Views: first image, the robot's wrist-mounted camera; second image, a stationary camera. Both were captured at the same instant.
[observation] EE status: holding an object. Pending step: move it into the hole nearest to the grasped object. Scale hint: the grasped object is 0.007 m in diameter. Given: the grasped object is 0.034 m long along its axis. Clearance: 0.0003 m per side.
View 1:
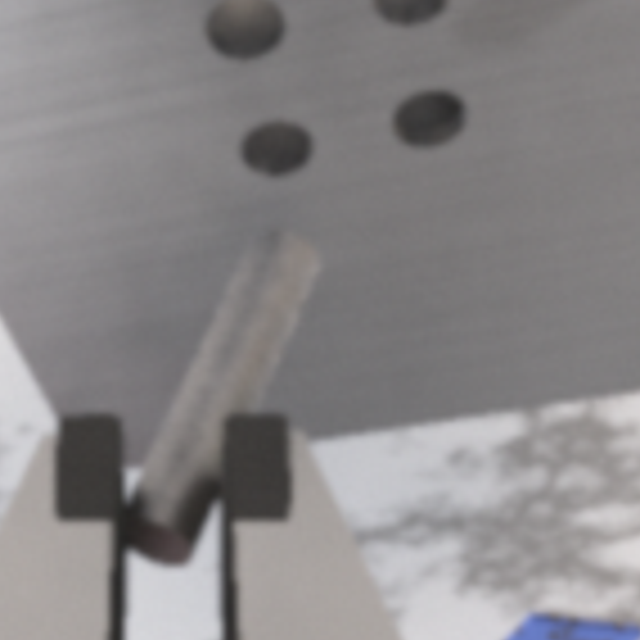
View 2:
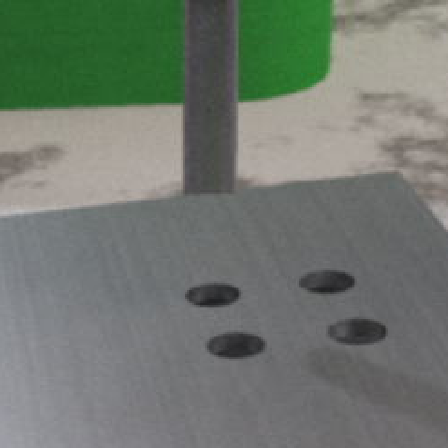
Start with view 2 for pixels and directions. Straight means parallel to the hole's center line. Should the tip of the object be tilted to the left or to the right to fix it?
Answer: The tip should be tilted to the right.
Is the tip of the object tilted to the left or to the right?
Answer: The tip is tilted to the left.
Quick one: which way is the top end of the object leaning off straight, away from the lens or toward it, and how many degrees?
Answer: Away from the lens, 21°
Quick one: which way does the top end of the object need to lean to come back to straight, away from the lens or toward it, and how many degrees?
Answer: Toward the lens, 21°
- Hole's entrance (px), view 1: (277, 149)
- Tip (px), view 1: (284, 256)
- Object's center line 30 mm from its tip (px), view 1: (172, 502)
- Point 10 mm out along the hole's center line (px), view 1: (281, 220)
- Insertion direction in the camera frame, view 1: [0.00, -0.82, 0.57]
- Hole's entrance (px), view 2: (212, 295)
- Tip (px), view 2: (209, 194)
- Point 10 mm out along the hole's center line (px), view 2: (211, 227)
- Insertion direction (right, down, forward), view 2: [0.11, 0.87, 0.49]
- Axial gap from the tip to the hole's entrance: 14.7 mm
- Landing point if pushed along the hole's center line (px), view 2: (212, 295)
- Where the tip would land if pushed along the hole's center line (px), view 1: (276, 149)
